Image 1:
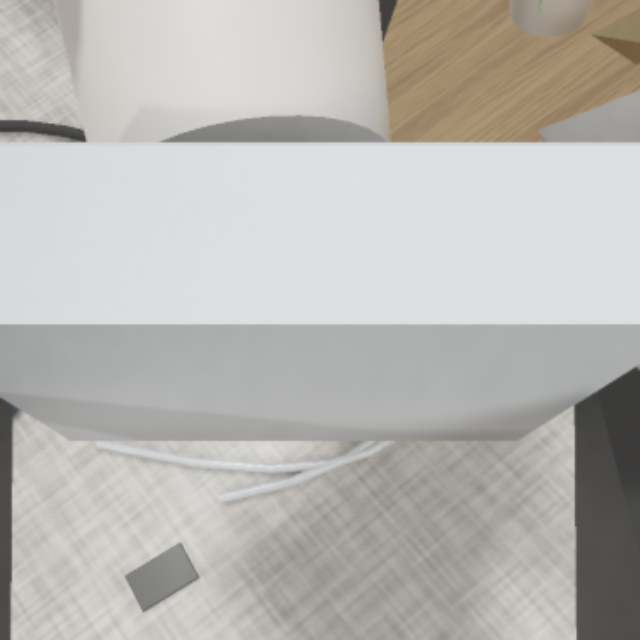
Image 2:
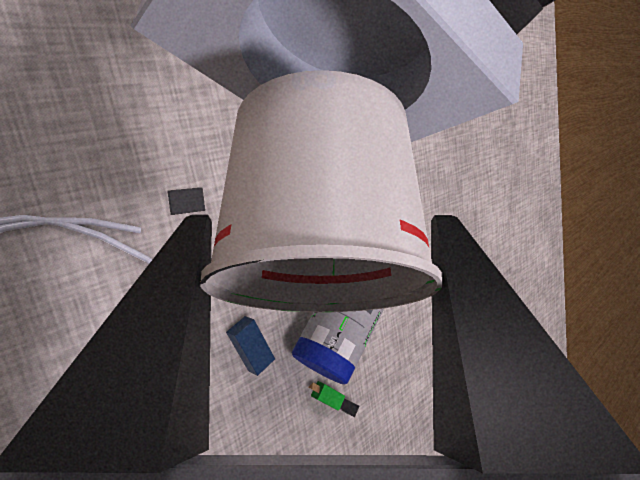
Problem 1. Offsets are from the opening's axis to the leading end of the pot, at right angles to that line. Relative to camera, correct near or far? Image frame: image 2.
Near
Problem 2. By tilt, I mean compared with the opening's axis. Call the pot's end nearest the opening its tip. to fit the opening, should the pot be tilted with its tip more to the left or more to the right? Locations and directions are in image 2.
right
